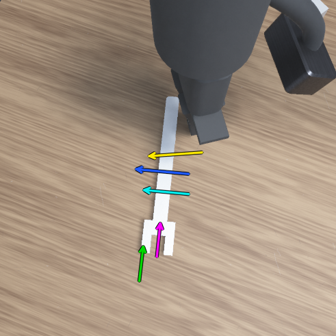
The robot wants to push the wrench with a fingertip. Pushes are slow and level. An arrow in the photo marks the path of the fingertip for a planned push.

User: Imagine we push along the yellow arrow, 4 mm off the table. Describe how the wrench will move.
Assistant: It slides, and turns counterclockwise by about 20° (seen from above).
